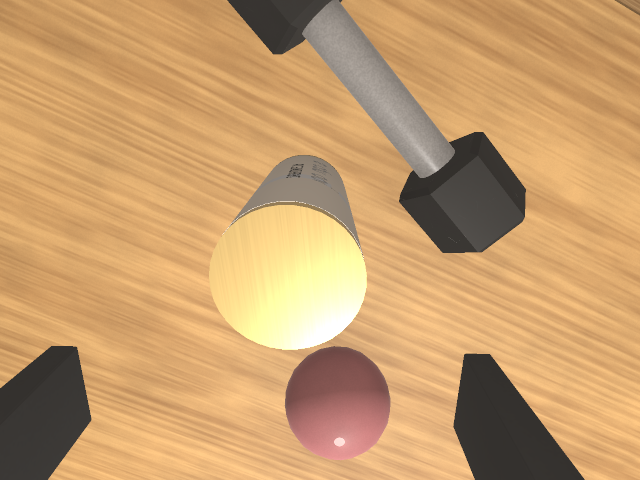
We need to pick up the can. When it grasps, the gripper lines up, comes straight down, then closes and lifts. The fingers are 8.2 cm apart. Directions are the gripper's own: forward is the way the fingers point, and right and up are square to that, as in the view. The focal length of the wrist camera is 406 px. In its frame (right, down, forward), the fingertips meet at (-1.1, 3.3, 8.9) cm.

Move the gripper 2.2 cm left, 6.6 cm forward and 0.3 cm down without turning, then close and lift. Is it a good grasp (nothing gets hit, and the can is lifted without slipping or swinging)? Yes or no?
No

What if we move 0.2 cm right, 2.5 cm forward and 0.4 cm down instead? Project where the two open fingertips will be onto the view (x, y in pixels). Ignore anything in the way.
(146, 338) and (436, 343)

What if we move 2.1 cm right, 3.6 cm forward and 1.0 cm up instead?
(218, 279) and (496, 284)
